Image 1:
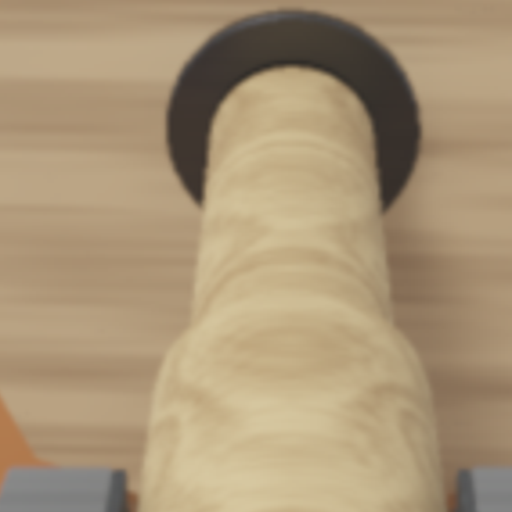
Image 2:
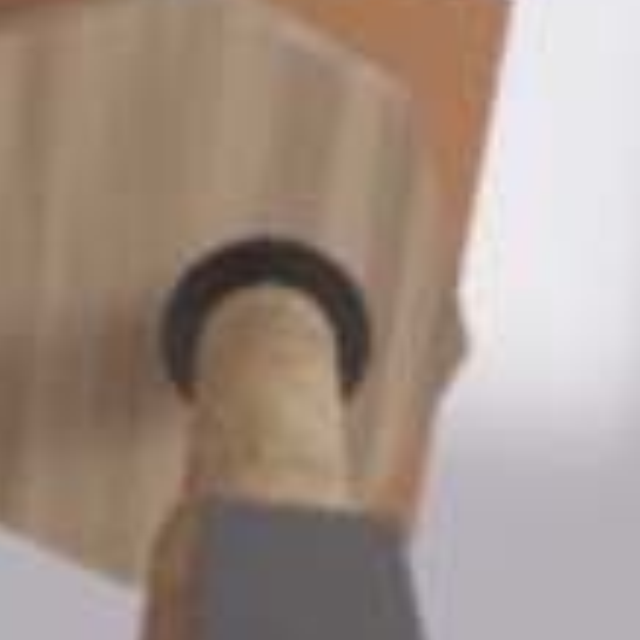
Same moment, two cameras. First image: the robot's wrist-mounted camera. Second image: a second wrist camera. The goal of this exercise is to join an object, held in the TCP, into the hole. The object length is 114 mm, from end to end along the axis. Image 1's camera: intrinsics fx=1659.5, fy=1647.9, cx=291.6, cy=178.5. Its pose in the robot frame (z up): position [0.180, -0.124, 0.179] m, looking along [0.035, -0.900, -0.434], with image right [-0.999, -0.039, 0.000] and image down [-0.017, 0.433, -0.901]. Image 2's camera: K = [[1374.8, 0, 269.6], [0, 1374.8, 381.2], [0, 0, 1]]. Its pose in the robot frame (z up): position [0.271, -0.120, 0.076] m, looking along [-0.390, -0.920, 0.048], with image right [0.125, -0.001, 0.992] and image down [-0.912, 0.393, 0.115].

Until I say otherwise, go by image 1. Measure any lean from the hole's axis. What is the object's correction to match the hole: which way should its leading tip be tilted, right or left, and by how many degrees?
Right, 2 degrees

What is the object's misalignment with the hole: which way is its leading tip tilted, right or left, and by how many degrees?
Left, 2 degrees

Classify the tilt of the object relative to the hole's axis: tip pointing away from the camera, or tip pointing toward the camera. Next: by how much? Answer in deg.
away, 1°
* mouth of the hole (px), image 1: [292, 135]
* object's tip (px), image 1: [292, 143]
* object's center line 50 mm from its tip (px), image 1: [292, 328]
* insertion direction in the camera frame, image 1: [0.04, -0.43, 0.90]
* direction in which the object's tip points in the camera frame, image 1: [0.00, -0.43, 0.90]
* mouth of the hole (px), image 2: [266, 342]
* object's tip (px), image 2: [266, 347]
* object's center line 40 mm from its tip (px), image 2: [265, 465]
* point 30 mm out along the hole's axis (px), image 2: [266, 418]
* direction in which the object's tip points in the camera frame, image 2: [0.00, -0.43, 0.90]
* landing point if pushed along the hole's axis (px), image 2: [266, 342]
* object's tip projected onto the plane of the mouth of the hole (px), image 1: [292, 135]

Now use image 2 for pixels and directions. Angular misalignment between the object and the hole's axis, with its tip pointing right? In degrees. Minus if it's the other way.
0
